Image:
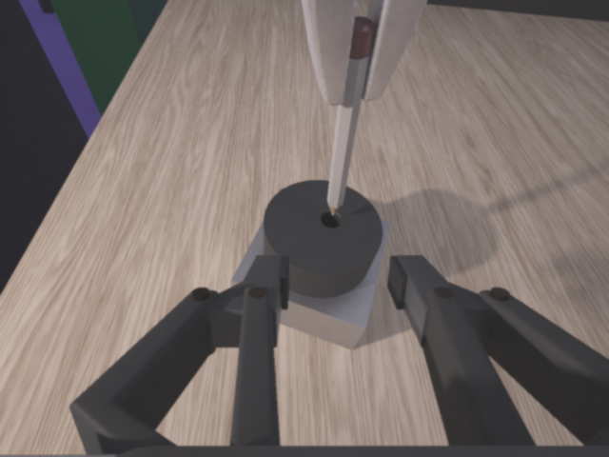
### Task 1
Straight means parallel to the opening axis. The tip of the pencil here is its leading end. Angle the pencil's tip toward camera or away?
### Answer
toward
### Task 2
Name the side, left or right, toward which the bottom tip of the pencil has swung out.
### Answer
right
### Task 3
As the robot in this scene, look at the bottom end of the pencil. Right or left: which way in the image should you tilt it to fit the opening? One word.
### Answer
left
